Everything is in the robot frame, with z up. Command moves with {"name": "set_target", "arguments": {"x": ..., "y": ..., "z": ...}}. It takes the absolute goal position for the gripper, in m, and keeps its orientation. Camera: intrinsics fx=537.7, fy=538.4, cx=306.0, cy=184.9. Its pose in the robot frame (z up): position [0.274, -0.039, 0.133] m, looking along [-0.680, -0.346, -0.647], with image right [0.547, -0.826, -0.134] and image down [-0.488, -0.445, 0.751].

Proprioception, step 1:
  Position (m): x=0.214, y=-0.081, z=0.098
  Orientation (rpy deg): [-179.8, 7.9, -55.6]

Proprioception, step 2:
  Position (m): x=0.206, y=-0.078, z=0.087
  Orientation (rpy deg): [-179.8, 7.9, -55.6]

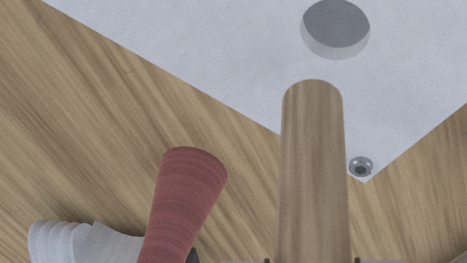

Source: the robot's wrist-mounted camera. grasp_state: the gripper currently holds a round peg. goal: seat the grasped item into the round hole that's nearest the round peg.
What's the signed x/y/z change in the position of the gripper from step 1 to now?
x=-0.008, y=0.003, z=-0.011
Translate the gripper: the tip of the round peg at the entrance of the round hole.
{"name": "set_target", "arguments": {"x": 0.215, "y": -0.076, "z": 0.073}}
